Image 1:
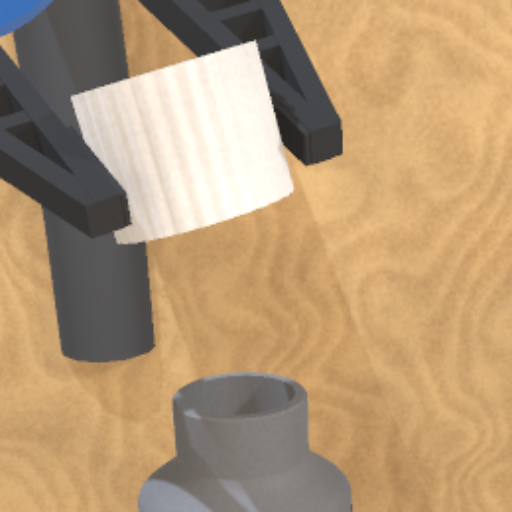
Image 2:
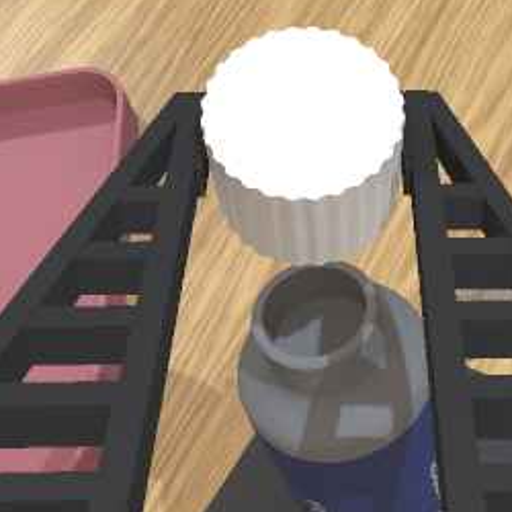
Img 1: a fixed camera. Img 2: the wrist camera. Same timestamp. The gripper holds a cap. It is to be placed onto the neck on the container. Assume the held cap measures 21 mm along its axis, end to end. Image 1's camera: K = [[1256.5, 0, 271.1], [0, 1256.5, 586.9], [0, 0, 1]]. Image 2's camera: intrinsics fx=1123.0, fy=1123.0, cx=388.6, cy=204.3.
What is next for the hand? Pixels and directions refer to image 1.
Tilt the cap's top 13° right and 6° towards the camera, pivoting on its lower end. Move the cap 4 mm right and 5 mm away from the camera. Then guide it straight on.
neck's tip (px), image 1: (239, 394)
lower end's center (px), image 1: (205, 215)
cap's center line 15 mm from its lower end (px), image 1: (175, 111)
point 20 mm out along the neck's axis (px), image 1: (233, 272)
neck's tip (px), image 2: (313, 310)
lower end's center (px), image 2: (308, 183)
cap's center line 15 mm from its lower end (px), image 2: (304, 132)
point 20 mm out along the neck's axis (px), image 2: (287, 243)
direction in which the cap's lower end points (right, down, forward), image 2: [-0.03, 0.46, 0.89]
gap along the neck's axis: 30 mm
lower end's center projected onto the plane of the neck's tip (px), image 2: (344, 291)
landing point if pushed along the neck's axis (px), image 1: (217, 406)
